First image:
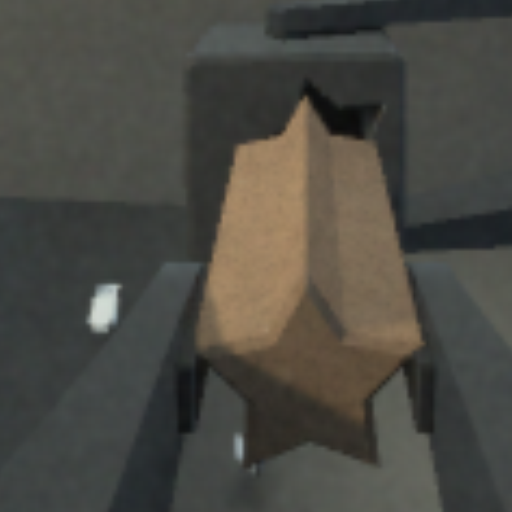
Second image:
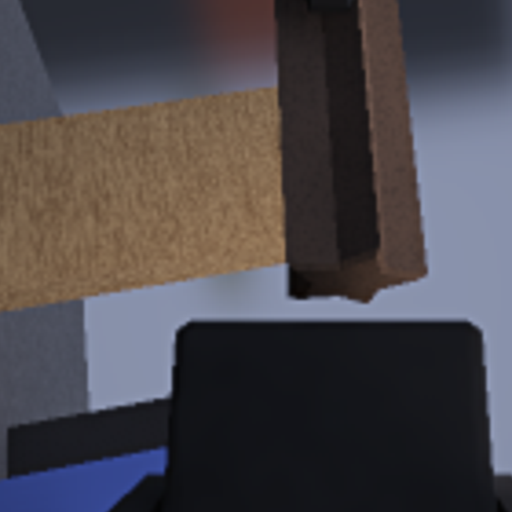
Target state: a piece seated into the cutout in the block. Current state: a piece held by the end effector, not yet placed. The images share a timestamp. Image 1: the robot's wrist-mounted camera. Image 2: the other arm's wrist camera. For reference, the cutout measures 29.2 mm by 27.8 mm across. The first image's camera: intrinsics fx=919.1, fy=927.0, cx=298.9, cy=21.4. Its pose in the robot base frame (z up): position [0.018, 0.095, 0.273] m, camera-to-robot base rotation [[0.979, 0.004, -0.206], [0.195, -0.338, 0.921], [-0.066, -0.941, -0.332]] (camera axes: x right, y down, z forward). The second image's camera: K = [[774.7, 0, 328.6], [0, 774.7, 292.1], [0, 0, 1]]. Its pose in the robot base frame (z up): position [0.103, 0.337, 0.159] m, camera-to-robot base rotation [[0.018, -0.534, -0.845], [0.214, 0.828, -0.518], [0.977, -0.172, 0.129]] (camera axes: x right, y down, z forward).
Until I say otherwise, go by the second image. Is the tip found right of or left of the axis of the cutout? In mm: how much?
0 mm
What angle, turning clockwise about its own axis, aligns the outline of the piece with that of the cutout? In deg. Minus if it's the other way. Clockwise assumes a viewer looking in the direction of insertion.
-16.7
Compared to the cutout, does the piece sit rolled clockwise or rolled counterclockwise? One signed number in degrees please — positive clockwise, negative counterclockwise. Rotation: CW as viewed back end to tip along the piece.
16.7
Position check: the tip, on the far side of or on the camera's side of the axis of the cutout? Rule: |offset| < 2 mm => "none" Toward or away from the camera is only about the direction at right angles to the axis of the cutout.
Far side
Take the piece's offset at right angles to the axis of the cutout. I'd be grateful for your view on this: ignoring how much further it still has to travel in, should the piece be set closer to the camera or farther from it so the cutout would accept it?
closer
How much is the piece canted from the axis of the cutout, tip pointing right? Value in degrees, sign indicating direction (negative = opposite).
3.3
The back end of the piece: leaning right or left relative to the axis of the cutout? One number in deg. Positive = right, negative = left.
-3.3
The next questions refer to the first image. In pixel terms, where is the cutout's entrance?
(328, 144)
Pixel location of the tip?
(306, 164)
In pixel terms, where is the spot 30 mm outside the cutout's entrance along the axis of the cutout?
(332, 186)
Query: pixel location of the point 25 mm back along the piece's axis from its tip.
(307, 211)
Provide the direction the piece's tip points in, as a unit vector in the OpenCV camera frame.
[0.01, -0.19, 0.98]
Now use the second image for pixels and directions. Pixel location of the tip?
(350, 283)
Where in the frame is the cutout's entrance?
(353, 348)
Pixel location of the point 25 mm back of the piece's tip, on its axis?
(342, 167)
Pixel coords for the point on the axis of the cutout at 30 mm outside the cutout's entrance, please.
(351, 197)
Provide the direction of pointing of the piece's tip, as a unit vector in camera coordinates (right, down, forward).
[0.06, 0.93, -0.35]
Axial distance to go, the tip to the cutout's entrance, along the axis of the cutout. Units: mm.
14 mm
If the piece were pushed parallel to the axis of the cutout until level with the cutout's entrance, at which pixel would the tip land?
(351, 356)
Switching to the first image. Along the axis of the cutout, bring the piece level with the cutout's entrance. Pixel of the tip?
(306, 145)
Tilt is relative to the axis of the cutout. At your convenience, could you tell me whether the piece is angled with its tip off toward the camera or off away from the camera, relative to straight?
Toward
